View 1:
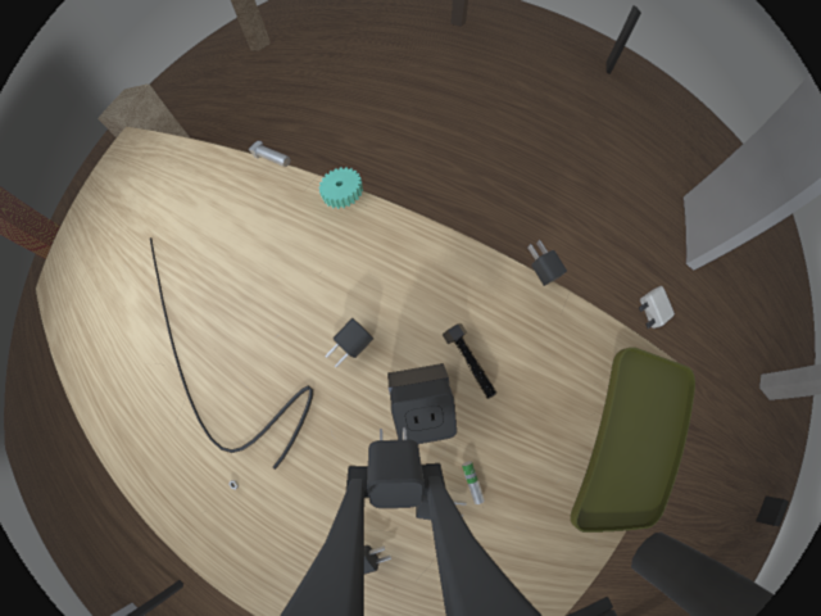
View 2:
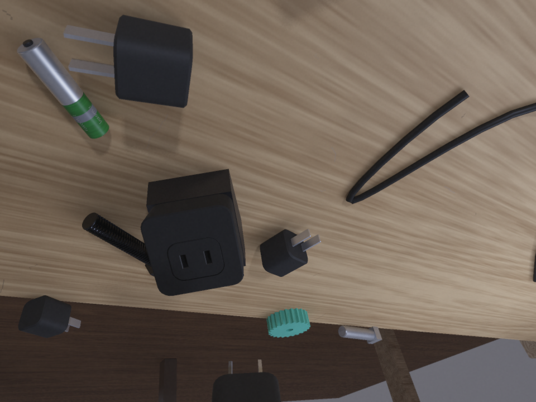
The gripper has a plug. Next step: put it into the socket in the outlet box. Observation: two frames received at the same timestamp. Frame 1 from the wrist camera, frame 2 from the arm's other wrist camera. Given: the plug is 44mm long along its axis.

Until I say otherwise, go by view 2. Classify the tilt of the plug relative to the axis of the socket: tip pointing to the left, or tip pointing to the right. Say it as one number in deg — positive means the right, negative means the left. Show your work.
Tip at (245, 365)
10 mm back along its center line: (245, 383)
If it were straight, that would be at (245, 384)
The difference has a component of 0.1 px to the left
At about 2.43 px/mm, that's 0.1 / 2.43 = 0.0 mm
Its tail end leans asin(0.0 / 10) = 0° that way
Answer: 0
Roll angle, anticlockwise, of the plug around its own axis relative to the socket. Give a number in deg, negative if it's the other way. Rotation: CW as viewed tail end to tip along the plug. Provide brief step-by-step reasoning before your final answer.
Across its tip, its midline runs from (228, 366) to (261, 364)
Matched to the socket, that would run from (229, 368) to (261, 362)
So it's rolled about 10° clockwise
Answer: -10
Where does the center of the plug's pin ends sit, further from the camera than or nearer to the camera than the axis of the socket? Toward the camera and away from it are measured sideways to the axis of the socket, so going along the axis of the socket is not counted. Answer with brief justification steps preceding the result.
View 2: tip at (245, 365), socket at (196, 259)
View 1: tip at (392, 431), socket at (424, 418)
Let g be the gap along the axis, d the offset away from view 2's camera, and s the offset to the right in view 2
s ≈ 27.7 mm
In view 2 it looks 40.3 mm out along the axis: 0.47 g + 0.87 d - 0.14 s = 40.3
In view 1 it looks 4.2 mm out along the axis: 0.66 g - 0.72 d - 0.21 s = 4.2
Solving: g = 44.4 mm, d = 26.8 mm
Answer: further
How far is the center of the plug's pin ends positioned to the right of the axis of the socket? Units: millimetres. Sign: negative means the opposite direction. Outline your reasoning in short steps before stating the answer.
Tip at (245, 365), socket at (196, 259)
Gap along the axis ≈ 44.4 mm
Pushed straight in, it lands at (243, 305)
Its miss has a component of 51.3 px to the right
Scale that way ≈ 1.85 px/mm
Offset = 51.3 / 1.85 = 27.7 mm
Answer: 27.7
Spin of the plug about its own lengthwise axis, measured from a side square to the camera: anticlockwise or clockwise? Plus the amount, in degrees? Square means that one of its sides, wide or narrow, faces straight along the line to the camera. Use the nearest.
clockwise, 1°
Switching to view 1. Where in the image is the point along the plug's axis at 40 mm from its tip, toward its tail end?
(395, 490)
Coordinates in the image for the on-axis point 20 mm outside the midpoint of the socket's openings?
(428, 436)
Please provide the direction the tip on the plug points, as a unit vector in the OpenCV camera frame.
[-0.08, -0.35, 0.93]
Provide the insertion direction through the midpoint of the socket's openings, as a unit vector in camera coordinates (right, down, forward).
[-0.08, -0.32, 0.94]
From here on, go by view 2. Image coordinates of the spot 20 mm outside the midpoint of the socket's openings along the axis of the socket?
(191, 279)
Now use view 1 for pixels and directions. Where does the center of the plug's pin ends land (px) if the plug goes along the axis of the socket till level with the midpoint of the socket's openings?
(390, 388)
